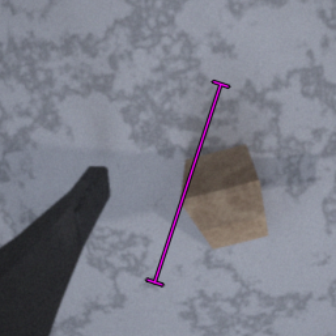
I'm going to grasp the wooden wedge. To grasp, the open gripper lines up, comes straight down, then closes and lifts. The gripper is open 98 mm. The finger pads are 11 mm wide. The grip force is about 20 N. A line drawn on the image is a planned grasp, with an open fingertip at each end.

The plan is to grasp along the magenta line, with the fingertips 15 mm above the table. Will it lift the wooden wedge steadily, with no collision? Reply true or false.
false
